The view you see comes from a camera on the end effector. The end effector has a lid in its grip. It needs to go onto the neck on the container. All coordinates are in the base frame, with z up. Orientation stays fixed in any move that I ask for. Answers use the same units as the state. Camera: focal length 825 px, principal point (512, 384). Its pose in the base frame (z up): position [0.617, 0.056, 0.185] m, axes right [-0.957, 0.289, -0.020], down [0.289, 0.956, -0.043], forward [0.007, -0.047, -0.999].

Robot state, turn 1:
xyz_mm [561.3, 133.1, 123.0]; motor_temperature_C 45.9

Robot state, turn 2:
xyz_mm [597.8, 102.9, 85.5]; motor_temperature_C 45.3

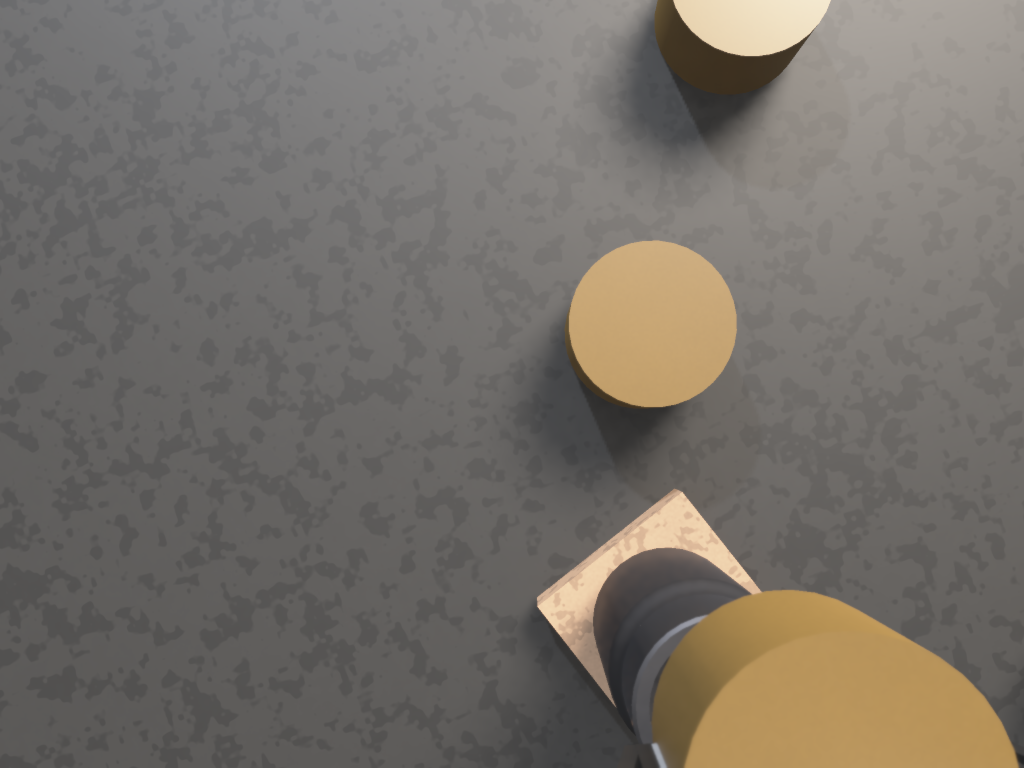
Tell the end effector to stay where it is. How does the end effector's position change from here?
[0.0, 0.0, 0.0]
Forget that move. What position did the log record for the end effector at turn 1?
[561.3, 133.1, 123.0]
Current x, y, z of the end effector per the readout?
[597.8, 102.9, 85.5]
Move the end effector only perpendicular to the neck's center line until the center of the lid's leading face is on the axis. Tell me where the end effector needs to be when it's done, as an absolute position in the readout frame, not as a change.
[601.8, 106.9, 85.5]
